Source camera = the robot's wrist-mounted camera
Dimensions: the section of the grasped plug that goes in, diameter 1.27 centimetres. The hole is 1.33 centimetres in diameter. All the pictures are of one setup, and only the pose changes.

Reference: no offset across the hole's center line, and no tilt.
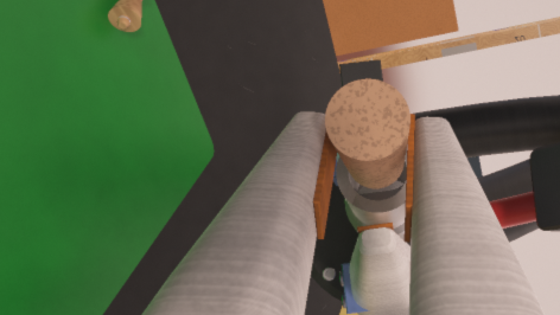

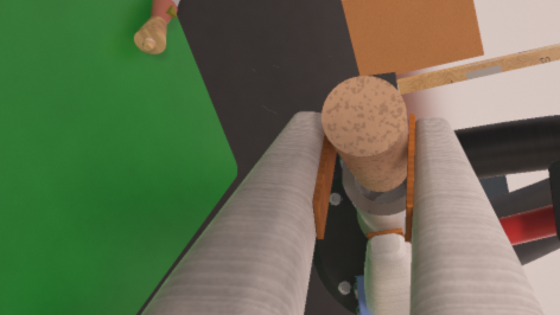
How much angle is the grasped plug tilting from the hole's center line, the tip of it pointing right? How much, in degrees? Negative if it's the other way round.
0
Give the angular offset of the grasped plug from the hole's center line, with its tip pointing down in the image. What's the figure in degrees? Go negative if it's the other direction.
0
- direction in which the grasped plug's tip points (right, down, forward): [0.01, 0.24, 0.97]

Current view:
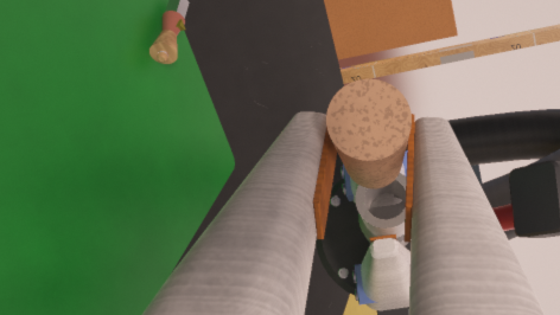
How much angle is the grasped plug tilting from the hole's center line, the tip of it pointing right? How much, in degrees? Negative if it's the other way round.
-1
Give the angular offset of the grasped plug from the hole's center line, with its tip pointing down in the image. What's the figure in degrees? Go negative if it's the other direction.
0
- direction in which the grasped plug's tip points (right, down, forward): [-0.07, 0.19, 0.98]

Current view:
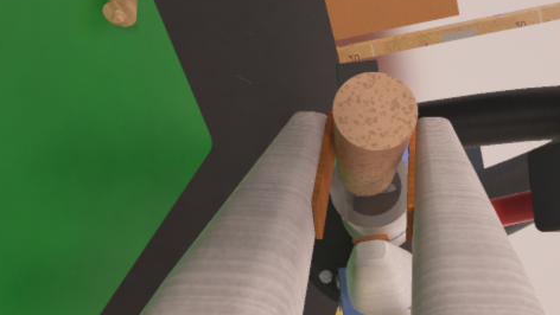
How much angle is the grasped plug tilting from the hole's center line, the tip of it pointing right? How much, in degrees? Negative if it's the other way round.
-6
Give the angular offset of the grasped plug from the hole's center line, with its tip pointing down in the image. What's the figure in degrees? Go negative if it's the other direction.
7
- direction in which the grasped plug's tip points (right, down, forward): [-0.15, 0.29, 0.94]

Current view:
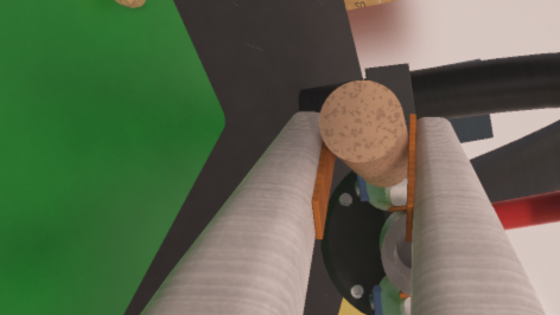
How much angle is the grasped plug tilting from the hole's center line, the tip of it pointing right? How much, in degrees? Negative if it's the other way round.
5
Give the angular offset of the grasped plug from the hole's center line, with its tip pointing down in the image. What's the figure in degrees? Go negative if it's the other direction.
6
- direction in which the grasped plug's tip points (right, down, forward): [0.05, 0.18, 0.98]

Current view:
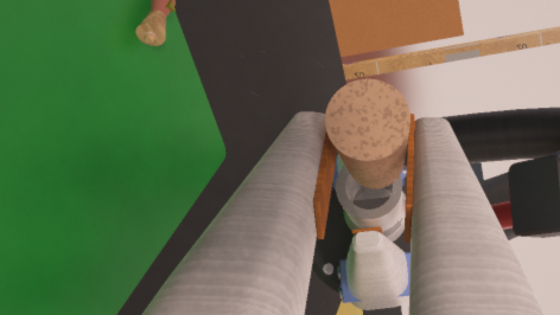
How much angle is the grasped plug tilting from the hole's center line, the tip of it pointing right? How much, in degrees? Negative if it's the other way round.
0
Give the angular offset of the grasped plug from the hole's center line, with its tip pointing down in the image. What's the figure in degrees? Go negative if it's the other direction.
0
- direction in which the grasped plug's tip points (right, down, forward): [-0.05, 0.19, 0.98]

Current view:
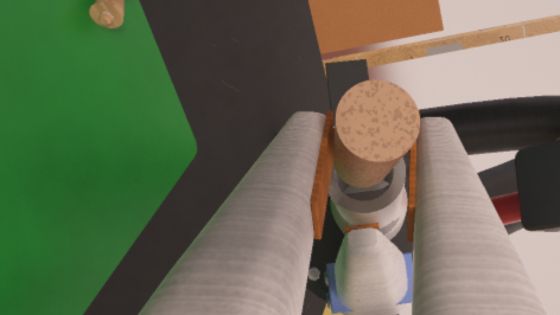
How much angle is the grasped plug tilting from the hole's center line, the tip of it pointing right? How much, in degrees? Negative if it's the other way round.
-7
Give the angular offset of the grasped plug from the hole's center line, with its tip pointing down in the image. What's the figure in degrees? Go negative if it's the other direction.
0
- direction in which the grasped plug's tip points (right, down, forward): [-0.19, 0.18, 0.96]

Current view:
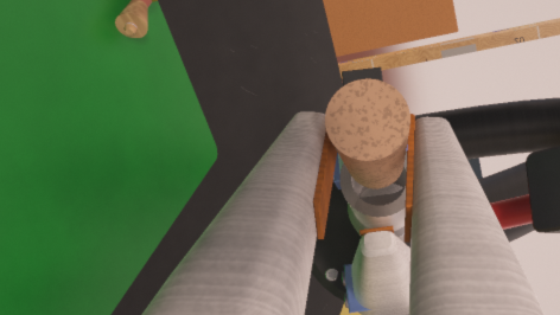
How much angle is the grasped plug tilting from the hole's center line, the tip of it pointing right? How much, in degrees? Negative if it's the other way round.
0
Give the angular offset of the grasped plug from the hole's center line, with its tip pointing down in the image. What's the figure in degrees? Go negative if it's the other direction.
0
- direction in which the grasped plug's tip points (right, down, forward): [-0.05, 0.19, 0.98]
